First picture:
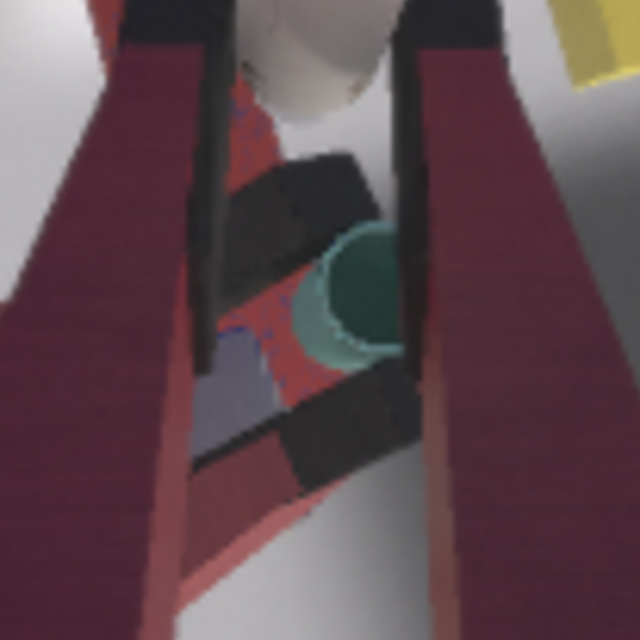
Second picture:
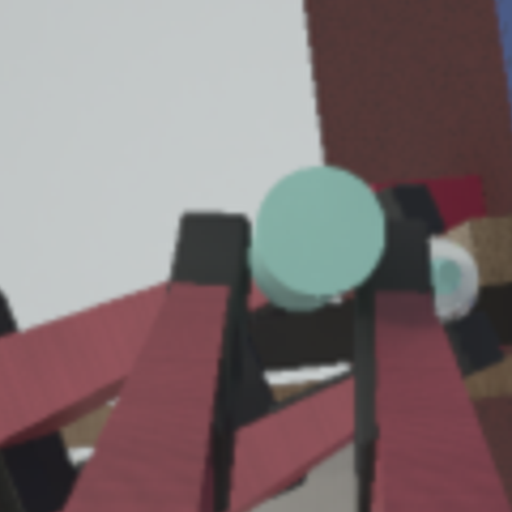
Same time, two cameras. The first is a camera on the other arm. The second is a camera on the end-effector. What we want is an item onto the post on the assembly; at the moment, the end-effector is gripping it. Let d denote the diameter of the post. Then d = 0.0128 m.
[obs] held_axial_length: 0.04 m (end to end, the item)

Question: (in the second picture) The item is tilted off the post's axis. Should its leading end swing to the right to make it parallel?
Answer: Yes

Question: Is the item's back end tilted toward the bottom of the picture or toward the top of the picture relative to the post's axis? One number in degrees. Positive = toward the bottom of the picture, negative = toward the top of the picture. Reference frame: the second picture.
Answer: 0.0

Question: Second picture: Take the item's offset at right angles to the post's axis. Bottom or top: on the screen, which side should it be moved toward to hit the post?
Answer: bottom

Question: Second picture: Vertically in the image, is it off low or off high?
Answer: High
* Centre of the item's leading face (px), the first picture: (384, 287)
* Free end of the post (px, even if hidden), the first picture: (296, 96)
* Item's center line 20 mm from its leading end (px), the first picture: (363, 301)
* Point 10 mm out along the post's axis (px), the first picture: (291, 118)
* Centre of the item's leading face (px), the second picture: (299, 259)
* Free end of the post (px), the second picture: (449, 272)
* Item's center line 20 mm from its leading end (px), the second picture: (308, 246)
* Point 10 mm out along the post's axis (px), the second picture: (457, 267)
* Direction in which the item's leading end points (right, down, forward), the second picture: [-0.08, 0.06, 0.99]

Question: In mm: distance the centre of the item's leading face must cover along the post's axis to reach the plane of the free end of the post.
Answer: Unclear from this far: about 0 to 10 mm. A closer look would settle it.
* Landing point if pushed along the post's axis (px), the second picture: (299, 263)
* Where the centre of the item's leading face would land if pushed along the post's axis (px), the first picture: (390, 278)

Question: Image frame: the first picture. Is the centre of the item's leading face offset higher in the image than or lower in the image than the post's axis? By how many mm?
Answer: 21.7 mm lower
